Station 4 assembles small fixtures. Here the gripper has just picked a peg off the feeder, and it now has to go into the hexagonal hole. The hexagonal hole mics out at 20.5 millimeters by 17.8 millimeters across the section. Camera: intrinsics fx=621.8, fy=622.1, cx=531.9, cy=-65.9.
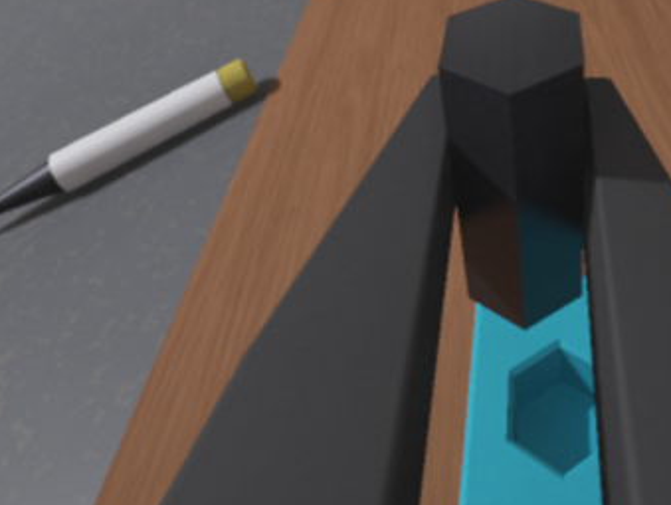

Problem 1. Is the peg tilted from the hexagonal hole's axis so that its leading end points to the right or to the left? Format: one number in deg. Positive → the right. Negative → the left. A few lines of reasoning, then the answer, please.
Leading end at (525, 265)
30 mm back along its center line: (517, 123)
If it were straight, that would be at (511, 119)
The difference has a component of 5.7 px to the right
At about 7.52 px/mm, that's 5.7 / 7.52 = 0.8 mm
Its tail end leans asin(0.8 / 30) = 2° that way, so its leading end points to the left
Final answer: -2
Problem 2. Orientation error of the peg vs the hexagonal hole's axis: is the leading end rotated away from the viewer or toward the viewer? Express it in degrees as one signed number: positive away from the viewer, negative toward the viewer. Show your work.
Leading end at (525, 265)
30 mm back along its center line: (517, 123)
If it were straight, that would be at (511, 119)
The difference has a component of 4.8 px toward the viewer
At about 5.37 px/mm, that's 4.8 / 5.37 = 0.9 mm
Its tail end leans asin(0.9 / 30) = 2° that way, so its leading end points away from the viewer
Final answer: +2
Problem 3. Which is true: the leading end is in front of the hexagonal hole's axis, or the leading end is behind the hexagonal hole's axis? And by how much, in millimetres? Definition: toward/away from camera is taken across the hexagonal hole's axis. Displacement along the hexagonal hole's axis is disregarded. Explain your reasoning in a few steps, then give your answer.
Leading end at (525, 265), hexagonal hole at (561, 402)
Gap along the axis ≈ 37.0 mm
Pushed straight in, it lands at (538, 398)
Its miss has a component of 6.5 px away from the viewer
Scale that way ≈ 6.16 px/mm
Offset = 6.5 / 6.16 = 1.1 mm
Final answer: 1.1 mm behind
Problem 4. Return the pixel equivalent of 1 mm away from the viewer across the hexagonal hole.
6.2
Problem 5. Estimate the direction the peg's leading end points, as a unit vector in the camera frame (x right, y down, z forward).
[0.03, 0.88, 0.47]
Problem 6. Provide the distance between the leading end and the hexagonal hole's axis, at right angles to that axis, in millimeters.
4.3
